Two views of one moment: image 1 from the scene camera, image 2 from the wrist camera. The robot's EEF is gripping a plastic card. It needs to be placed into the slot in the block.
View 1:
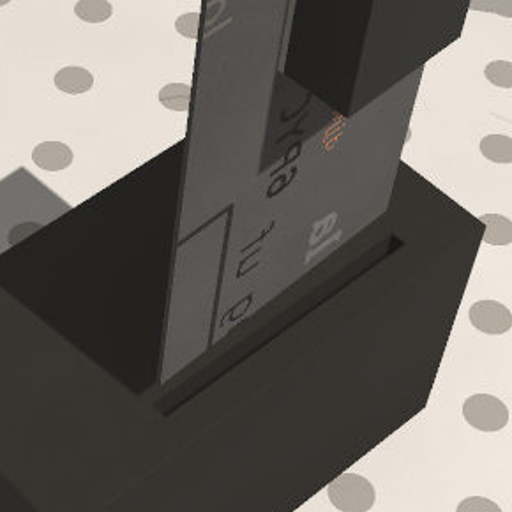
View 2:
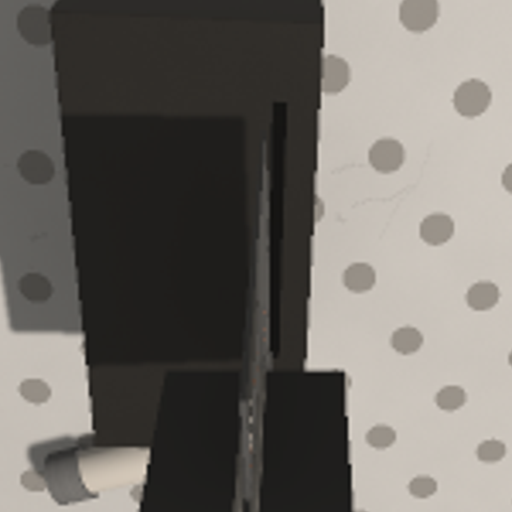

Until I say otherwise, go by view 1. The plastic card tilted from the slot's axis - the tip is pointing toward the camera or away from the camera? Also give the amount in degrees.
0°
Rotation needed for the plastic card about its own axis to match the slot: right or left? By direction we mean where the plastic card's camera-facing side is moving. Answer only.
left
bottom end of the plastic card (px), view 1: (276,293)
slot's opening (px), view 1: (283,321)
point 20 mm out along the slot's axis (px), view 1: (299,243)
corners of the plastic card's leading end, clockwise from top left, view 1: (162,377), (376,212), (380,215), (166,381)
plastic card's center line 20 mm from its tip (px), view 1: (292,212)
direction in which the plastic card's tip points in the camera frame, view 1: [-0.03, 0.63, 0.78]
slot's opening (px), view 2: (275,240)
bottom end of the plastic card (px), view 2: (266,263)
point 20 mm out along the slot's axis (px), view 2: (273,288)
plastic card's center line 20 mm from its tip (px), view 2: (263,314)
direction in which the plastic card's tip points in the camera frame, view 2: [0.00, -0.60, 0.80]
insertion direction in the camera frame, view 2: [0.00, -0.60, 0.80]
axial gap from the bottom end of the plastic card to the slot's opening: 0.0071 m
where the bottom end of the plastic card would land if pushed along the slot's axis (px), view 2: (267,247)
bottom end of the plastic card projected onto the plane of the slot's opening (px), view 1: (270,319)
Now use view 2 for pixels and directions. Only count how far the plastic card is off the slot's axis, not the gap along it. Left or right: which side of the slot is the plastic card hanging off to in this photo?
left
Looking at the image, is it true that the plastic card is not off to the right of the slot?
Yes
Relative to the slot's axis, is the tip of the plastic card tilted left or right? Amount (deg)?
0°
